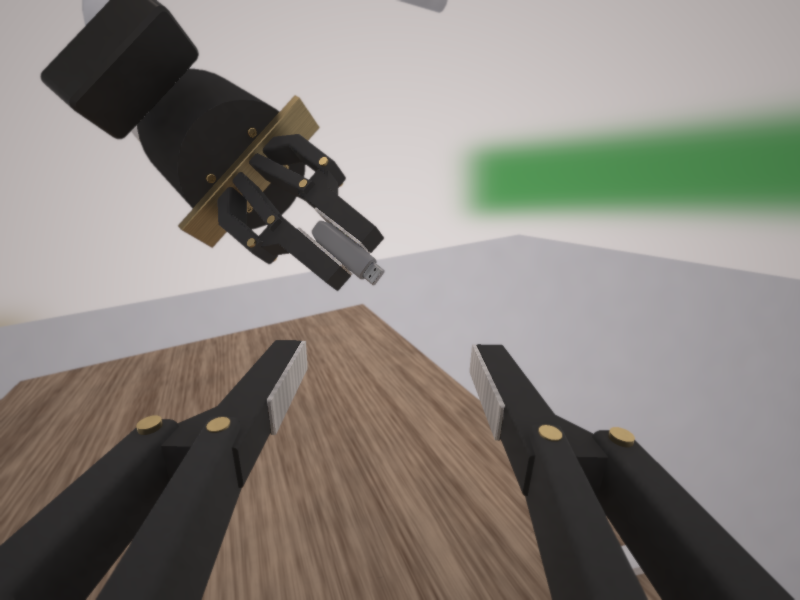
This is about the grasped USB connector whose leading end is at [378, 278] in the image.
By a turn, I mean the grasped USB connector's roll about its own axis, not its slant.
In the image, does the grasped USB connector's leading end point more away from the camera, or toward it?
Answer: Toward
